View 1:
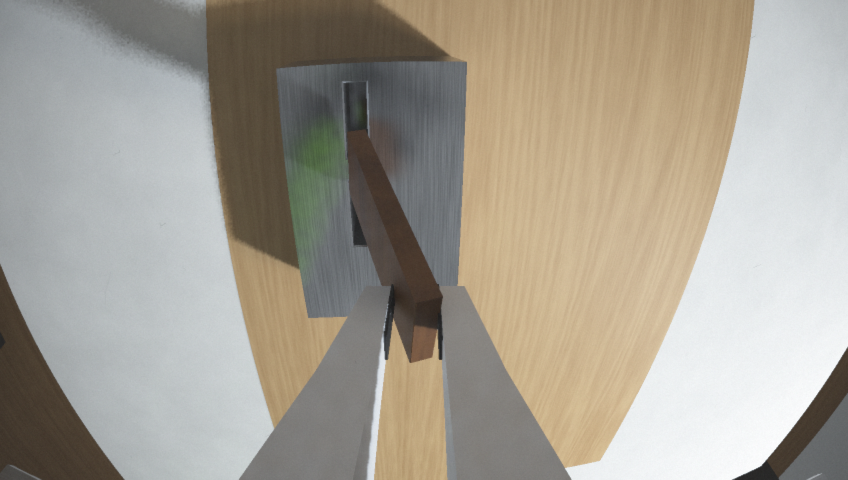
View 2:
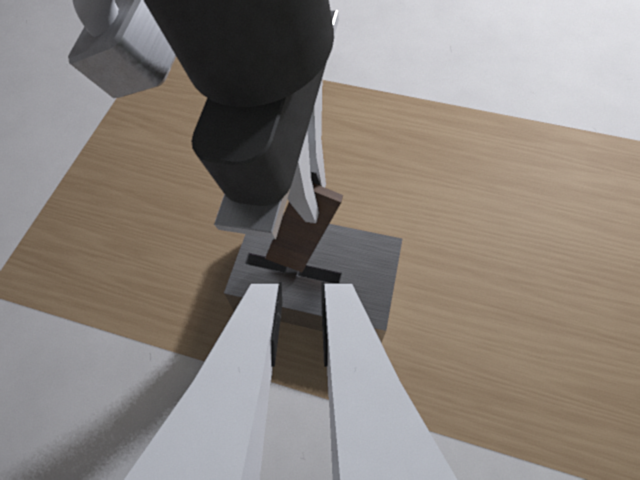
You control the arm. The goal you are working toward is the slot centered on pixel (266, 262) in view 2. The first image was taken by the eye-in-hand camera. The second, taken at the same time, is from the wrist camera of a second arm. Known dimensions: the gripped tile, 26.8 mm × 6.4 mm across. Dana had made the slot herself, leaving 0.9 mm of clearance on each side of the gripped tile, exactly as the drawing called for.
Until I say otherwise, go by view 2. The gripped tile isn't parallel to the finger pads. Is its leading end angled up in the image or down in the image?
Down
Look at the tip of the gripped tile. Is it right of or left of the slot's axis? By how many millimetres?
Right, 12 mm
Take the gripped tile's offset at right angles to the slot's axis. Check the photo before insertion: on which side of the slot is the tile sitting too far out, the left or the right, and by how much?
The right, 12 mm
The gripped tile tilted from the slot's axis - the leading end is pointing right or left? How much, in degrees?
Left, 21°
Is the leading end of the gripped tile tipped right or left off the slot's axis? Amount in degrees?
Left, 21°
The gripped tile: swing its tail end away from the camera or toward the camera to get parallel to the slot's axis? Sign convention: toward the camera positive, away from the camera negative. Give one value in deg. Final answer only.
4
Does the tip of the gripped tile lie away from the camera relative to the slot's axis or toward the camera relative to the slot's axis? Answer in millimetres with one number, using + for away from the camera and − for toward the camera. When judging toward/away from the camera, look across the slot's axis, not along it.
-6
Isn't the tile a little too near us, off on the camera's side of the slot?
Yes
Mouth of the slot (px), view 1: (356, 120)
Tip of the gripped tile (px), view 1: (356, 162)
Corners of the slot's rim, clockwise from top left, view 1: (343, 83), (366, 82), (368, 157), (347, 158)
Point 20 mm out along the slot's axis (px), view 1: (353, 133)
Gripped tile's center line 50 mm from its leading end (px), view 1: (395, 261)
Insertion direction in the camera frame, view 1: [-0.11, -0.47, 0.88]
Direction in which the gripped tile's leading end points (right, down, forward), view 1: [-0.33, -0.68, 0.66]
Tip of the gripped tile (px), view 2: (284, 262)
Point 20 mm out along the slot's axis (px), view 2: (263, 249)
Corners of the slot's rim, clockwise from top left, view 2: (248, 253), (287, 261), (284, 272), (245, 263)
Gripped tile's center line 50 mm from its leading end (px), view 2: (306, 216)
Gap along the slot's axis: 8 mm
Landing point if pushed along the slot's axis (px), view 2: (285, 266)
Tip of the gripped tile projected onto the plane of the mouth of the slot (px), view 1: (357, 156)
